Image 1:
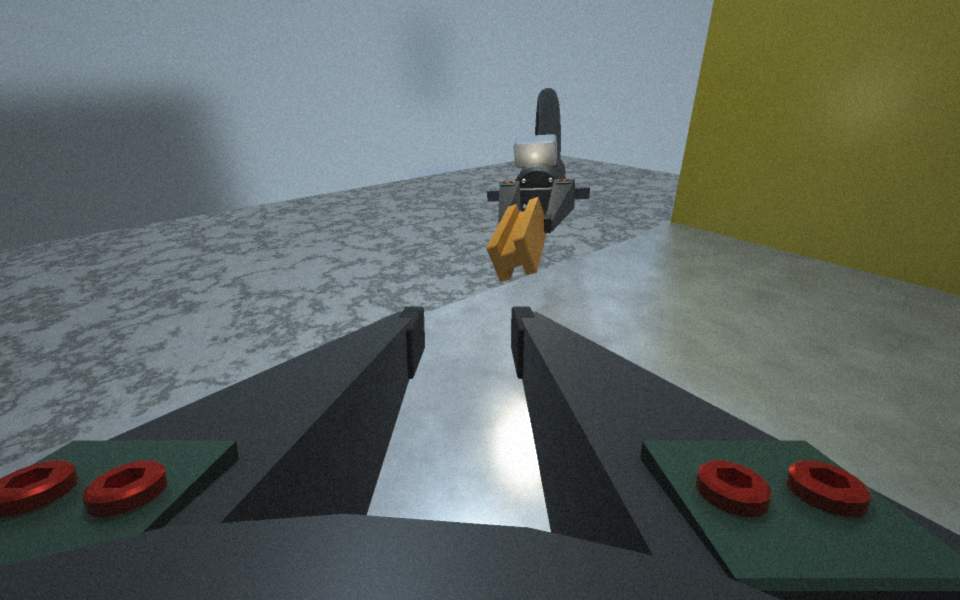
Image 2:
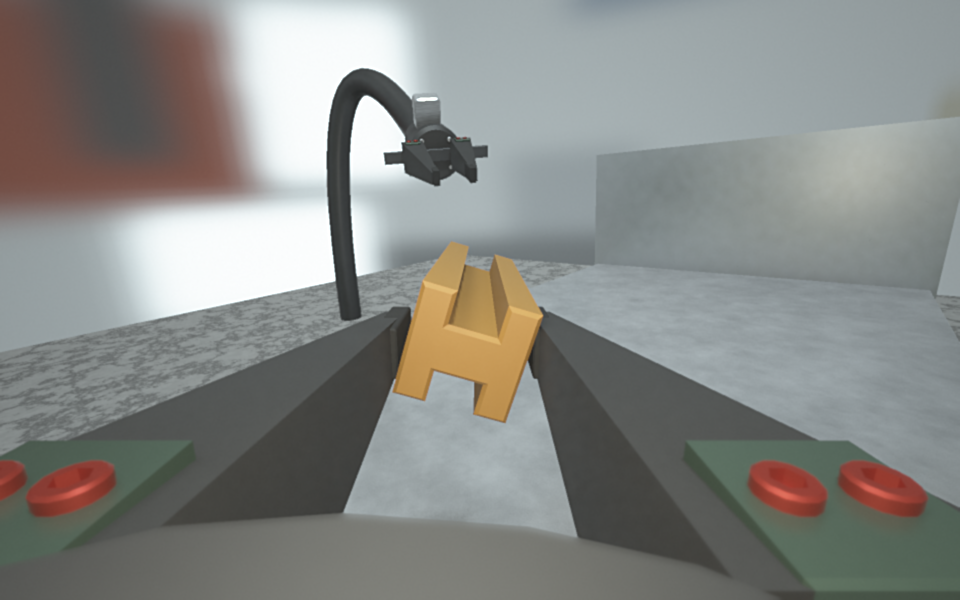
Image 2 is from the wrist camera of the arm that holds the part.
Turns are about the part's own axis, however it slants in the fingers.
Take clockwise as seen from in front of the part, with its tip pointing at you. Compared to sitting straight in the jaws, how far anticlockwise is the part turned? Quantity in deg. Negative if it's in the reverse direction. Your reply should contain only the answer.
16.8
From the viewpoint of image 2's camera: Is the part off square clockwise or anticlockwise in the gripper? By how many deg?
16.8° clockwise
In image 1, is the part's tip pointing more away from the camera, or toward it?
toward
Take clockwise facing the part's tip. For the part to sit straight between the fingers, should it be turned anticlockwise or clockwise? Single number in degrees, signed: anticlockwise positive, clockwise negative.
-16.8
